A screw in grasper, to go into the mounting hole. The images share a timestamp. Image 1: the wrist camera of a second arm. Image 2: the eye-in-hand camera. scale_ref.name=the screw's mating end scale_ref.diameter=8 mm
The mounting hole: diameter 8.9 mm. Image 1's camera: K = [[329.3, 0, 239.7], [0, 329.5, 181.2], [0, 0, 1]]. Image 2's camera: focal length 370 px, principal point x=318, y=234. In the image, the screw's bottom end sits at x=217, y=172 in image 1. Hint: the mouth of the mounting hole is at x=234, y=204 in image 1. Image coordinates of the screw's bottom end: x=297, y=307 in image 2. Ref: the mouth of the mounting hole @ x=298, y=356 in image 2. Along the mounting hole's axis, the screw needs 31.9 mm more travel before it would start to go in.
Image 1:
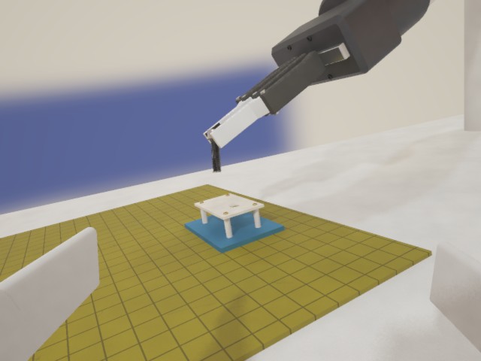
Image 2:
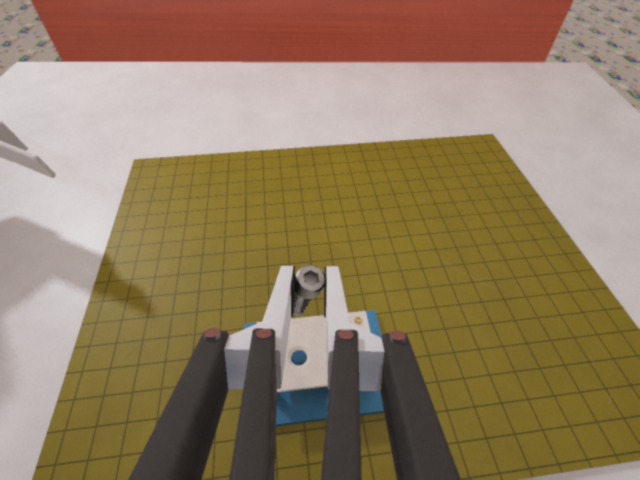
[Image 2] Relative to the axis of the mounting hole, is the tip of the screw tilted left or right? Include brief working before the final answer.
Tip at x=297, y=307
30 mm back along its center line: x=308, y=283
If it were straight, that would be at x=294, y=272
The difference has a component of 12.9 px right
At about 2.38 px/mm, that's 12.9 / 2.38 = 5.4 mm
Its top leans asin(5.4 / 30) = 10° that way, so its tip points left
Answer: Left

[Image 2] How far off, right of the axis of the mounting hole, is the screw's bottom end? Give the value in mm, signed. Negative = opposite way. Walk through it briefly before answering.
Tip at x=297, y=307, mounting hole at x=298, y=356
Gap along the axis ≈ 31.9 mm
Pushed straight in, it lands at x=299, y=336
Its miss has a component of 2.2 px right
Scale that way ≈ 1.85 px/mm
Offset = 2.2 / 1.85 = 1.2 mm
Answer: 1.2

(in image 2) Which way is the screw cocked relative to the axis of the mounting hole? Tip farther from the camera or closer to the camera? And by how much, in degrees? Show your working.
Tip at x=297, y=307
30 mm back along its center line: x=308, y=283
If it were straight, that would be at x=294, y=272
The difference has a component of 11.1 px closer to the camera
At about 1.98 px/mm, that's 11.1 / 1.98 = 5.6 mm
Its top leans asin(5.6 / 30) = 11° that way, so its tip points farther from the camera
Answer: 11° farther

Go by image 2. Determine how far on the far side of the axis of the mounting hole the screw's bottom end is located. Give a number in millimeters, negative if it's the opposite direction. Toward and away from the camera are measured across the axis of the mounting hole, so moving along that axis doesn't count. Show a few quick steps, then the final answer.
Image 2: tip at x=297, y=307, mounting hole at x=298, y=356
Image 1: tip at x=217, y=172, mounting hole at x=234, y=204
Let g be the gap along the axis, d the offset away from image 2's camera, and s the offset to the right in image 2
s ≈ 1.2 mm
In image 2 it looks 22.5 mm out along the axis: 0.38 g + 0.92 d - 0.01 s = 22.5
In image 1 it looks 29.6 mm out along the axis: 0.96 g - 0.12 d + 0.25 s = 29.6
Solving: g = 31.9 mm, d = 11.3 mm
Answer: 11.3

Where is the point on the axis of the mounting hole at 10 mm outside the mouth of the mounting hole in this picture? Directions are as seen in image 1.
x=233, y=193

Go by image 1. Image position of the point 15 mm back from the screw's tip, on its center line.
x=215, y=154

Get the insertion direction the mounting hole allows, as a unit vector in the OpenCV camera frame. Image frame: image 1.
[0.15, 0.97, 0.21]

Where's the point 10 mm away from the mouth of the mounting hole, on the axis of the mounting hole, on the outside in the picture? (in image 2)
x=298, y=348

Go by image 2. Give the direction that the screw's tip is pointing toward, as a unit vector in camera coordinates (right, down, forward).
[-0.21, 0.50, 0.84]

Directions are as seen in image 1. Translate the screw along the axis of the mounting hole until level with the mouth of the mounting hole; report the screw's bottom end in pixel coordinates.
x=223, y=207

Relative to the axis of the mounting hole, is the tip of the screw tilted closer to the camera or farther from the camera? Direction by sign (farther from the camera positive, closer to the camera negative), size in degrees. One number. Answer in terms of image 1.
-14
